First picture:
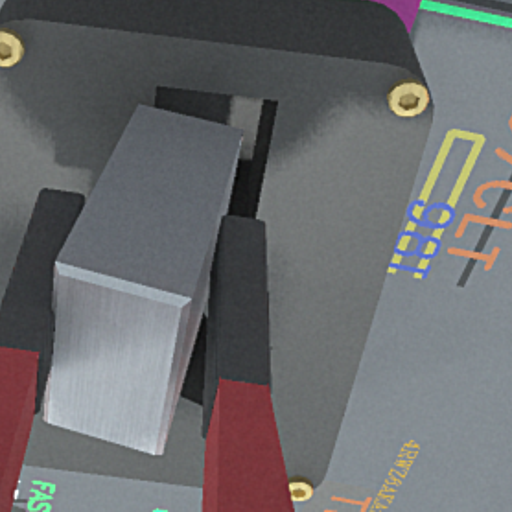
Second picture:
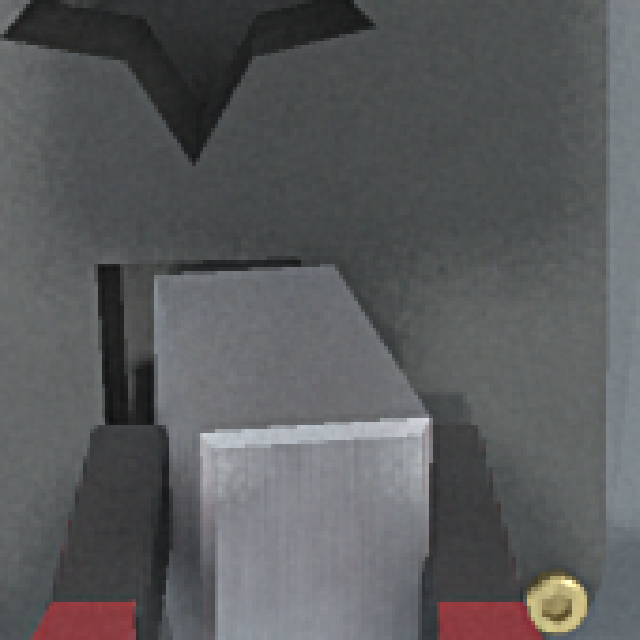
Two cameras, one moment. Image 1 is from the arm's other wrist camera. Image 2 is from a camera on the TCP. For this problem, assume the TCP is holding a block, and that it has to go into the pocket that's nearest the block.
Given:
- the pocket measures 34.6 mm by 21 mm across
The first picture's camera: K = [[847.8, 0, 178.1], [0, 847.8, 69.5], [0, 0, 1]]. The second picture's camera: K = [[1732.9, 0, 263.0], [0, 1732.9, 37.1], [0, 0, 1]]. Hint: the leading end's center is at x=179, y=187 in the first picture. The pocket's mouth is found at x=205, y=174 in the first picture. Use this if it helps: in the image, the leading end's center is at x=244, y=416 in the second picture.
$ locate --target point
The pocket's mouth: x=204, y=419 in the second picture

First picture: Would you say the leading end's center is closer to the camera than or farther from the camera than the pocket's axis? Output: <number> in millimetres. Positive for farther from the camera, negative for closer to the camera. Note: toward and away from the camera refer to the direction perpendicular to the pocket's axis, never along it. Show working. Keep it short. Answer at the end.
The first picture: leading end at x=179, y=187, pocket at x=205, y=174
The second picture: leading end at x=244, y=416, pocket at x=204, y=419
Let g be the gap along the axis, d the offset away from the first picture's camera, and s the offset to the right in the first picture
s ≈ -4.3 mm
In the first picture it looks 2.5 mm out along the axis: 0.59 g + 0.8 d + 0.02 s = 2.5
In the second picture it looks -0.6 mm out along the axis: 0.4 g - 0.9 d + 0.17 s = -0.6
Solving: g = 2.9 mm, d = 1.1 mm
=> 1.1
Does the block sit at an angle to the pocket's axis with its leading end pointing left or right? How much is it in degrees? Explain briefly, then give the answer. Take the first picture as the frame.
Leading end at x=179, y=187
30 mm back along its center line: x=133, y=307
If it were straight, that would be at x=166, y=311
The difference has a component of 33.1 px left
At about 6.77 px/mm, that's 33.1 / 6.77 = 4.9 mm
Its back end leans asin(4.9 / 30) = 9° that way, so its leading end points right
=> 9° right
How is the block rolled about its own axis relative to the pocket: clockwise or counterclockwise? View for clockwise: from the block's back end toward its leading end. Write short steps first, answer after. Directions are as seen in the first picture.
Across its leading end, its midline runs from x=136, y=176 to x=224, y=198
Matched to the pocket, that would run from x=135, y=177 to x=224, y=197
So it's rolled about 2° clockwise
=> Clockwise
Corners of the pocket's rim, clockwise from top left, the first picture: x=156, y=85, x=278, y=100, x=249, y=254, x=139, y=240
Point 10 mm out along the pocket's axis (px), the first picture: x=202, y=209
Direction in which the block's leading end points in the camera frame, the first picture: [0.23, -0.47, 0.85]
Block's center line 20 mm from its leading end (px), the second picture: x=275, y=500
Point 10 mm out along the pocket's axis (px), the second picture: x=200, y=460
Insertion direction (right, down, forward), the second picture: [0.01, -0.19, 0.98]
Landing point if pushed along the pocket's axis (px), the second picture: x=245, y=405
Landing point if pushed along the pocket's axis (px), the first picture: x=180, y=177
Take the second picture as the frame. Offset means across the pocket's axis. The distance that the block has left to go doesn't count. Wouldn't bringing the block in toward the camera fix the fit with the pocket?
No
